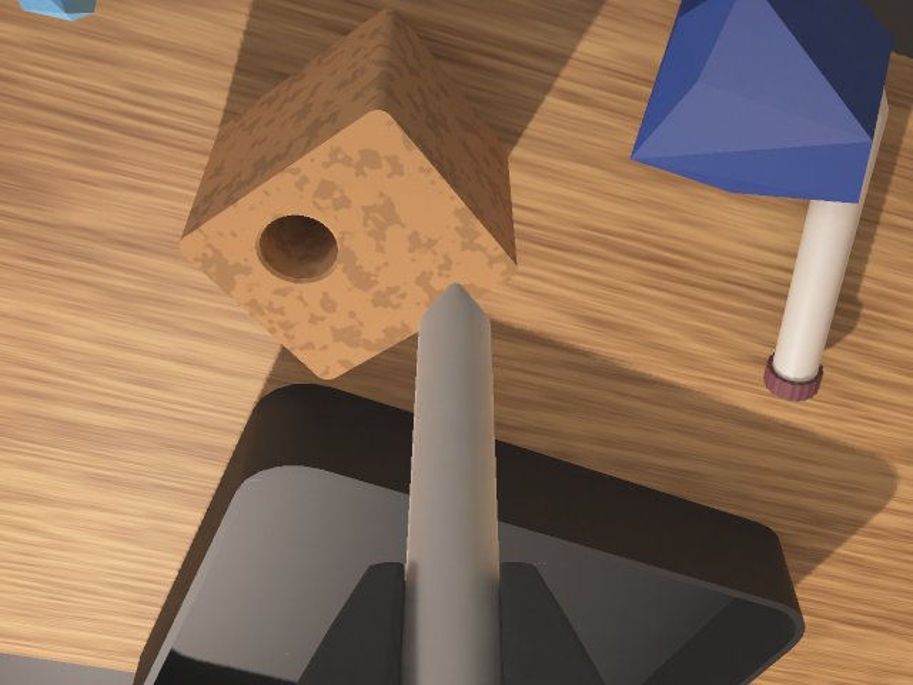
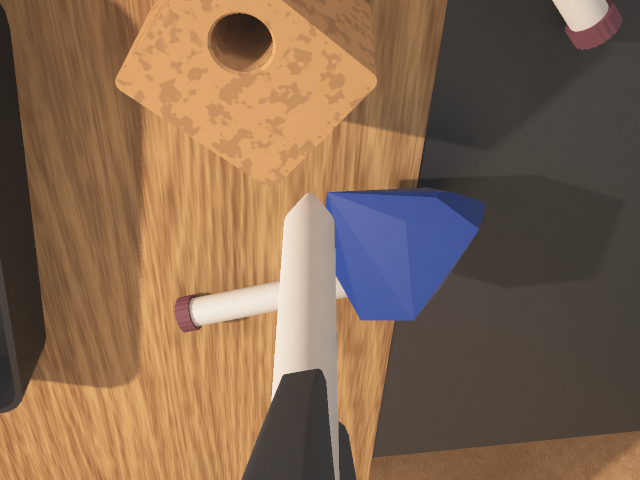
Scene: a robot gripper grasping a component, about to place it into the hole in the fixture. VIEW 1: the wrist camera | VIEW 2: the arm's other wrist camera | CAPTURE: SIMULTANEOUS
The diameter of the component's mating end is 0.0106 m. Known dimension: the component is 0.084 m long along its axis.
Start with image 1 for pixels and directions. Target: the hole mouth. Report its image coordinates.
[298, 249]

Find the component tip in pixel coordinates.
[455, 289]

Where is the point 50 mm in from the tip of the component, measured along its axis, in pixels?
[452, 548]

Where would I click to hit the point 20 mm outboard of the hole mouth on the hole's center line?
[284, 322]

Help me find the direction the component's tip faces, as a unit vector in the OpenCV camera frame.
[0.00, -0.64, 0.77]

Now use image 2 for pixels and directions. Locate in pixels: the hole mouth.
[241, 44]

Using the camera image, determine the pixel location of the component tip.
[310, 197]

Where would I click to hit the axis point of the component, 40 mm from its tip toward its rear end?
[306, 333]

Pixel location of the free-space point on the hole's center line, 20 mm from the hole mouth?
[231, 89]

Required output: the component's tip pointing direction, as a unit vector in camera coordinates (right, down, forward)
[0.00, -0.64, 0.77]

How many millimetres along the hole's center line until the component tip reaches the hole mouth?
23.1 mm

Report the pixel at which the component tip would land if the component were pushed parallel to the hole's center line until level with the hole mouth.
[313, 139]

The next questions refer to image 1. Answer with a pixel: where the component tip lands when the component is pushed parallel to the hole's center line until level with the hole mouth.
[454, 206]

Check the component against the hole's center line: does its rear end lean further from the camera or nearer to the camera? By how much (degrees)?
Nearer, 1.1°

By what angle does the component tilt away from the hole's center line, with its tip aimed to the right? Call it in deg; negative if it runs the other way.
+0.7

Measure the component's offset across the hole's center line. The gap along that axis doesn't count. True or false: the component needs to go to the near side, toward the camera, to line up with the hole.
False

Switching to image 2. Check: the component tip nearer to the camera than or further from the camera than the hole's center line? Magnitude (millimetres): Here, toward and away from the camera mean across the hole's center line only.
Further, 21.8 mm

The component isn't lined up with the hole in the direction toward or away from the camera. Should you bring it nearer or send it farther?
Nearer

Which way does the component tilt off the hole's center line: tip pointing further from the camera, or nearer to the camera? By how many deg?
Further, 1.0°
